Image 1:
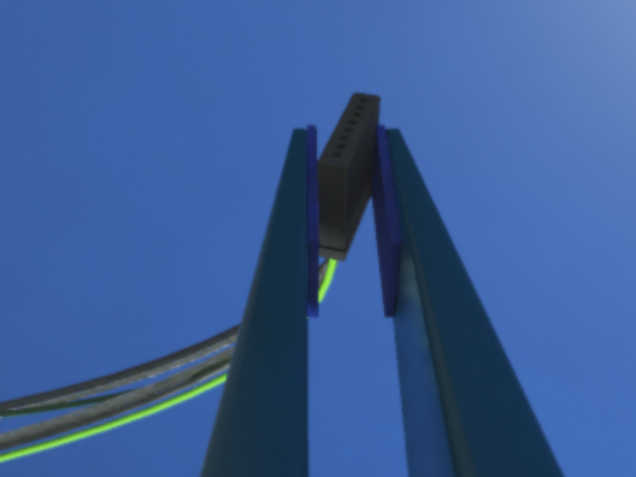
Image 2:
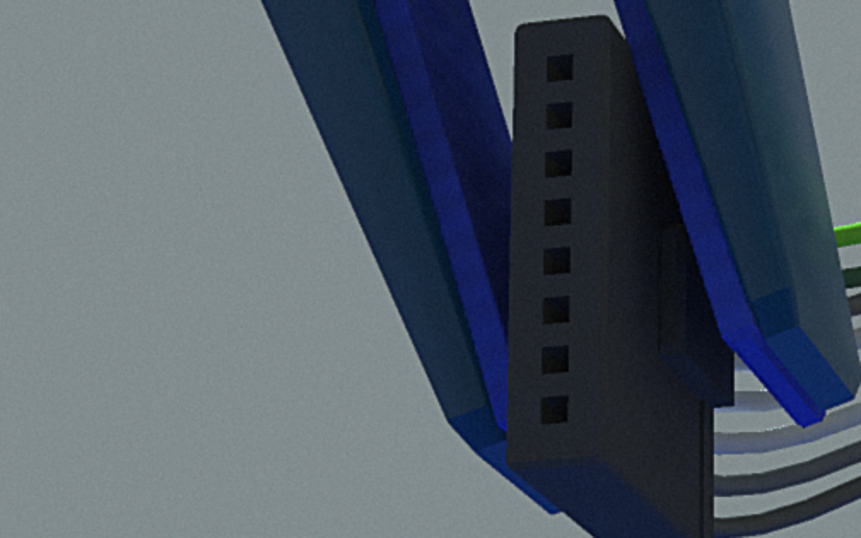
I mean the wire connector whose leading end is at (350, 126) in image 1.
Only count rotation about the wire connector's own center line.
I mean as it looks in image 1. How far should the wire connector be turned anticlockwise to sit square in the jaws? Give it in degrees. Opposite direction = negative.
+17
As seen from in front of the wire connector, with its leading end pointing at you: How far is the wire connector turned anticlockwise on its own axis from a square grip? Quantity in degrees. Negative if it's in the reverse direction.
-17
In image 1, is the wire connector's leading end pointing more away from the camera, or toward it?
Toward
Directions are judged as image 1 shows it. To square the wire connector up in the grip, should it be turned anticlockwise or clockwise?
Anticlockwise
